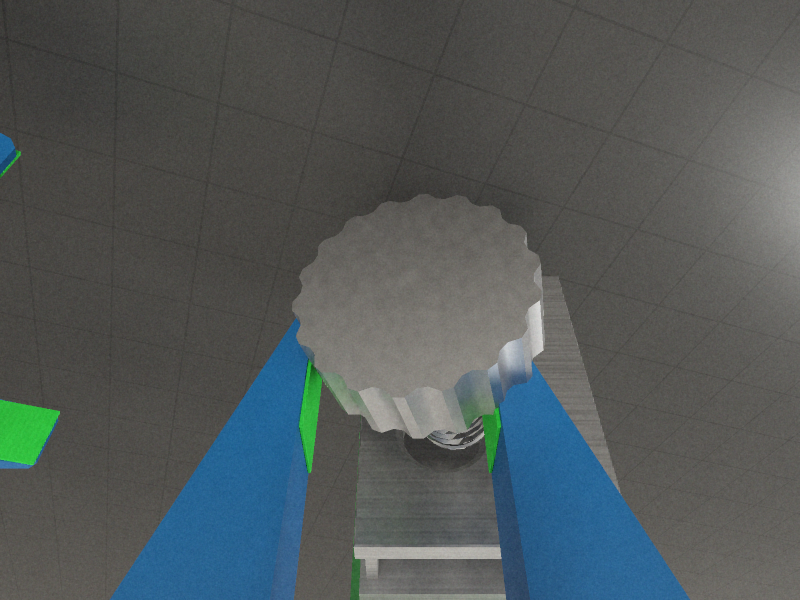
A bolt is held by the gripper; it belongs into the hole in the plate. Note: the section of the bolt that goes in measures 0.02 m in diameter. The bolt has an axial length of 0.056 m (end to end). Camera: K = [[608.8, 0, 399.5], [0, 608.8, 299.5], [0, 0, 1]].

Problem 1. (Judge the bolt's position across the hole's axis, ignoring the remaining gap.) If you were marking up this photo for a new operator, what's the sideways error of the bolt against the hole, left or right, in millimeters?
Right, 3.3 mm
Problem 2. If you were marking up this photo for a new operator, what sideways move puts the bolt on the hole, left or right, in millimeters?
Left, 3.3 mm
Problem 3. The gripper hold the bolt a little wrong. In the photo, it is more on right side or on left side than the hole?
Right side
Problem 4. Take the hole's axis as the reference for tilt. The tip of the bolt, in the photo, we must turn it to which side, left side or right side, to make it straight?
left
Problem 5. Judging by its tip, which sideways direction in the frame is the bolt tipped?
Right
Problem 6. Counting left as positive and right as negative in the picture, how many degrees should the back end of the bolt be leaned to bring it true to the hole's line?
-11°
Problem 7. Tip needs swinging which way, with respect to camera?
Toward the camera.
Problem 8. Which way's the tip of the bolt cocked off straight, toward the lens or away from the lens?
Away
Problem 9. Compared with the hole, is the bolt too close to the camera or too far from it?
Too close
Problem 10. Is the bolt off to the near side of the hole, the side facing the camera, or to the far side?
near
